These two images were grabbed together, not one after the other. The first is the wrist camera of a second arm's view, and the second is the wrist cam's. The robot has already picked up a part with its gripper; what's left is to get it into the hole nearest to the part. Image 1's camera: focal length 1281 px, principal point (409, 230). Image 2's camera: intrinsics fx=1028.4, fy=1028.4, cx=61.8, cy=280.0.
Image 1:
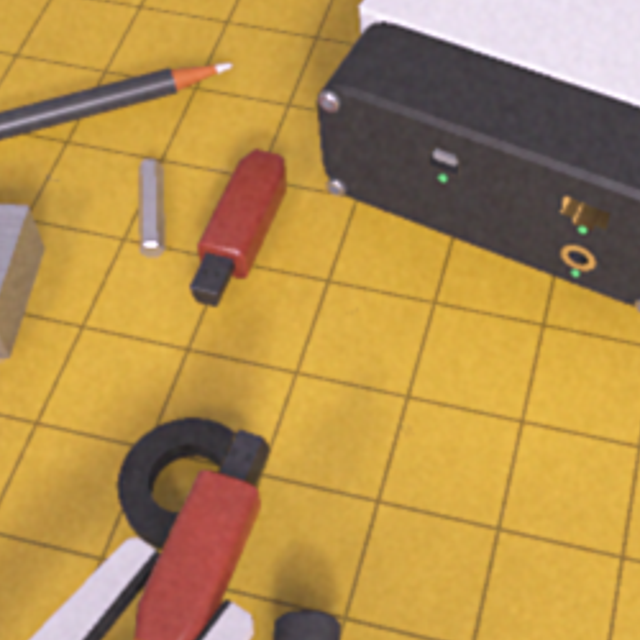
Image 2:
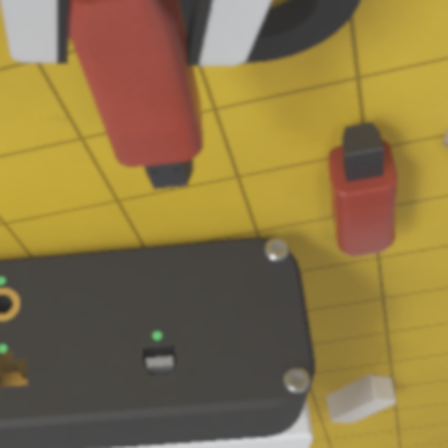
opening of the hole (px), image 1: (443, 161)
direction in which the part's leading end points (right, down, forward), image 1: [0.31, -0.77, 0.56]
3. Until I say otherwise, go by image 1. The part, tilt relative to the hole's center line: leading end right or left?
left
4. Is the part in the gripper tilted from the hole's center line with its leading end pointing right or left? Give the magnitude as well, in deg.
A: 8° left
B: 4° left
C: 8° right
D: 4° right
A
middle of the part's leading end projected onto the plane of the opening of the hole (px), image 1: (429, 155)
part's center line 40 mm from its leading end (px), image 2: (124, 14)
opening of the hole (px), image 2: (159, 360)
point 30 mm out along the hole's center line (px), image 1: (391, 246)
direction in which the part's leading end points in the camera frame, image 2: [0.24, 0.42, 0.87]
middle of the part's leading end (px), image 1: (252, 439)
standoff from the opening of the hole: 90.2 mm
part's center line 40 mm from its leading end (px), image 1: (176, 610)
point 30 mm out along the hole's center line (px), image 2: (156, 312)
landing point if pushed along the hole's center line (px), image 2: (175, 360)
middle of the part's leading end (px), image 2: (170, 169)
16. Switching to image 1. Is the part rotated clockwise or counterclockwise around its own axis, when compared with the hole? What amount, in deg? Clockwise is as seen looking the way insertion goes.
clockwise, 3°
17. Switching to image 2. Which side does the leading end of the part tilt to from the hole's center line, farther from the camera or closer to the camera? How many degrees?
0°
